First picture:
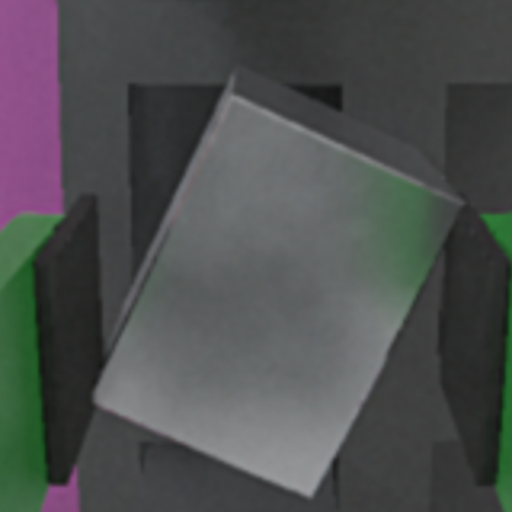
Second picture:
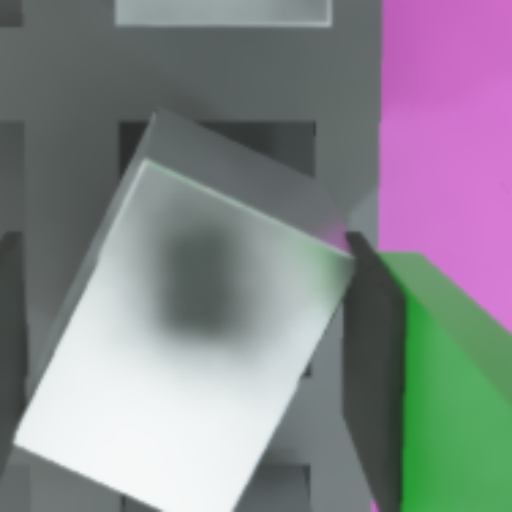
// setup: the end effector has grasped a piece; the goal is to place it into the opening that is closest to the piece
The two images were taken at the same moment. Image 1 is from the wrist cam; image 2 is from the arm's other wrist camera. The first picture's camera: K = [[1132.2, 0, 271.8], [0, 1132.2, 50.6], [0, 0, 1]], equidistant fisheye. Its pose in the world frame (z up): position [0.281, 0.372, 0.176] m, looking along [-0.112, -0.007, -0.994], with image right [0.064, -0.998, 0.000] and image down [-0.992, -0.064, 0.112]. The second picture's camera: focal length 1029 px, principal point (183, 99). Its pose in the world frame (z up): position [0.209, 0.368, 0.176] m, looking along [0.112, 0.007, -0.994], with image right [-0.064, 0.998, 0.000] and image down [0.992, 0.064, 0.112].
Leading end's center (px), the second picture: (186, 253)
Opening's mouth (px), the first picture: (236, 224)
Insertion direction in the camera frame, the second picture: [0.00, -0.11, 0.99]
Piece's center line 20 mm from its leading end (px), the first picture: (271, 269)
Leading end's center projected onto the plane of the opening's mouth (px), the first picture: (269, 224)
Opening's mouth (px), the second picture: (216, 251)
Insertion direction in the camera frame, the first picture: [0.00, -0.11, 0.99]
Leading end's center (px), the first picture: (269, 227)
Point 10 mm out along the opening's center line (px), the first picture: (233, 247)

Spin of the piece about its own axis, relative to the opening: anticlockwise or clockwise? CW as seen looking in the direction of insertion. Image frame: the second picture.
Clockwise
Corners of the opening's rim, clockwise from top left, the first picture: (128, 83), (343, 84), (340, 356), (135, 355)

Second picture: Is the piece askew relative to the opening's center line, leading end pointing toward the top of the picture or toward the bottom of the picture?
Up

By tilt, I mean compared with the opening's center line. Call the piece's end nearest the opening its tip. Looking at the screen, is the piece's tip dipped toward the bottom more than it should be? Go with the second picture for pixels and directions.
No
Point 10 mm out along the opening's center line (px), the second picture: (219, 271)

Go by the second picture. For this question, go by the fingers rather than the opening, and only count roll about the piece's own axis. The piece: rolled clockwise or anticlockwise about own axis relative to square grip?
Clockwise
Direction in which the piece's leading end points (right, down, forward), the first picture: [-0.01, -0.07, 1.00]
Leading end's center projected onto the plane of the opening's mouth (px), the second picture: (186, 251)
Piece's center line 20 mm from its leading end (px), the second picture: (184, 306)
